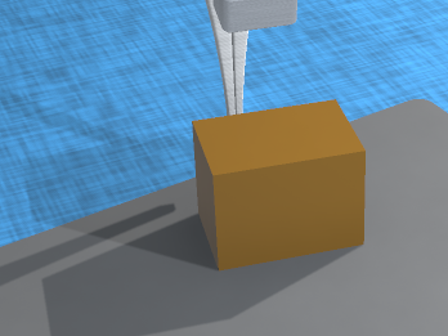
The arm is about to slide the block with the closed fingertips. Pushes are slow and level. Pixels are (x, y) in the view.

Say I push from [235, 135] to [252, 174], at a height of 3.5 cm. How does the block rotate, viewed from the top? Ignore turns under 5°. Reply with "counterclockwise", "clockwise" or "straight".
counterclockwise

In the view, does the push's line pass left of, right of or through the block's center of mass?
Left of it

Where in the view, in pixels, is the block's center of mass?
[278, 183]
